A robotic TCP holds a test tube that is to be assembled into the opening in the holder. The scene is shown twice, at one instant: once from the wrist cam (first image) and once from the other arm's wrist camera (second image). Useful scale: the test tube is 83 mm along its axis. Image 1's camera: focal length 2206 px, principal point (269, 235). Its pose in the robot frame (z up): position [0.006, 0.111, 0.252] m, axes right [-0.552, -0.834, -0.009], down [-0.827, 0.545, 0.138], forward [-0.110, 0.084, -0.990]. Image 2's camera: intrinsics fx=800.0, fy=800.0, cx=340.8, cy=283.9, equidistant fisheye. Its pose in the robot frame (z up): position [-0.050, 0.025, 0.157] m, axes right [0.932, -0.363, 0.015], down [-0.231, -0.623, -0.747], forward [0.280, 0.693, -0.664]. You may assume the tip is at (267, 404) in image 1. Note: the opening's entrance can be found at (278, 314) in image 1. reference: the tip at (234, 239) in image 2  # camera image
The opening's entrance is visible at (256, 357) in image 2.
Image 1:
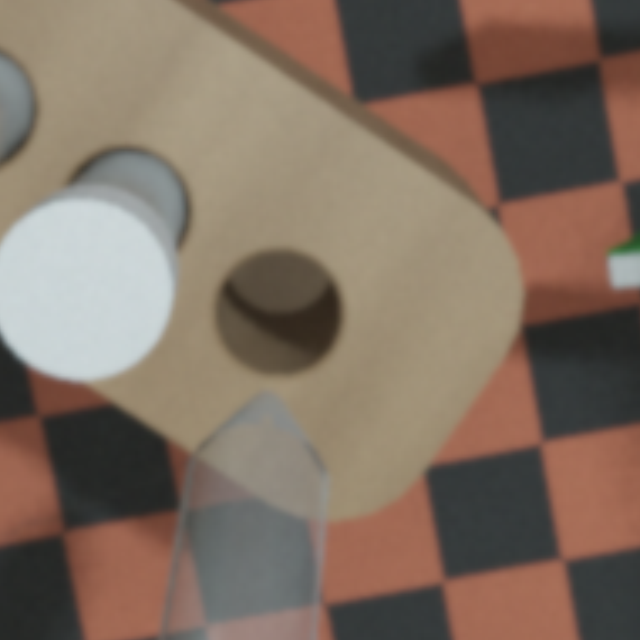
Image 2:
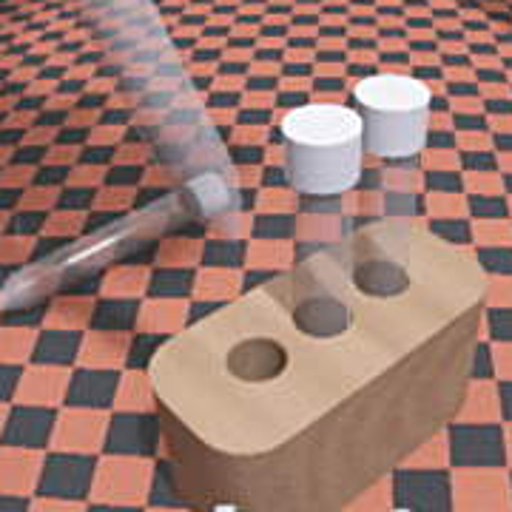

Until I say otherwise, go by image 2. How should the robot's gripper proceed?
Swing the test tube's rear end 21 deg to the right and 13 deg toward the viewer, pivoting on its tip. Shift the test tube 2.1 mm to the right and 1.7 mm toward the viewer. Then push it straight in.
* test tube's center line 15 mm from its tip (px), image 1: (252, 518)
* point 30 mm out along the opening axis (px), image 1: (276, 376)
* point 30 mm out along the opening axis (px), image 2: (246, 240)
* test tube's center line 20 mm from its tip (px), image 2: (183, 142)
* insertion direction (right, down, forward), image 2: [-0.01, 0.75, 0.66]
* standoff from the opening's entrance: 29.1 mm
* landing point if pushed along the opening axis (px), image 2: (245, 352)
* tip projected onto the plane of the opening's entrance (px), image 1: (270, 341)
